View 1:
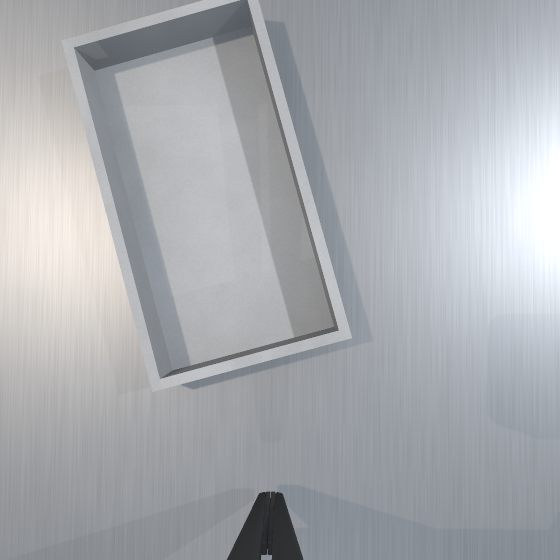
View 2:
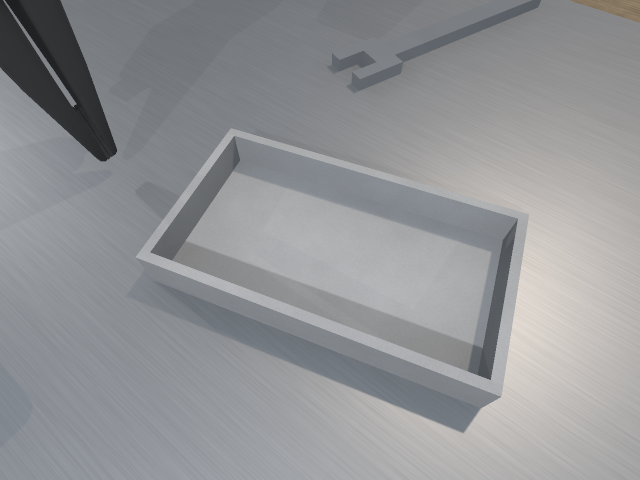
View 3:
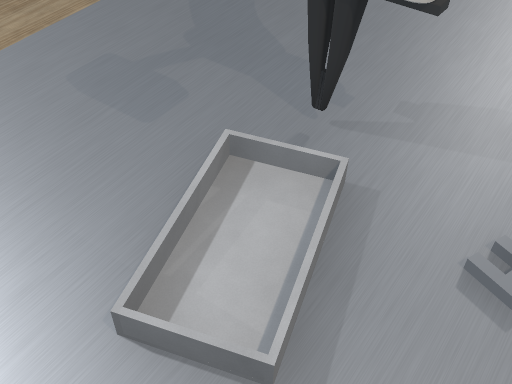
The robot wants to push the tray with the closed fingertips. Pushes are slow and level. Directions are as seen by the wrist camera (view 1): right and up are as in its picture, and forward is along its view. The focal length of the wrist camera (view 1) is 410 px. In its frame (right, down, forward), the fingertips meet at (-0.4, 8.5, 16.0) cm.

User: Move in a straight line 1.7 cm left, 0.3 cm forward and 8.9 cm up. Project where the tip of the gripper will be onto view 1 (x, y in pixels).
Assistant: (228, 270)

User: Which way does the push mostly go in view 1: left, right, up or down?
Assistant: up

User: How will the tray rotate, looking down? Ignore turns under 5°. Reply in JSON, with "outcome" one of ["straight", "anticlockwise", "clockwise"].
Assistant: {"outcome": "straight"}

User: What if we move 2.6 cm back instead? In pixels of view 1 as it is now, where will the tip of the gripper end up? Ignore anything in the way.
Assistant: (269, 538)
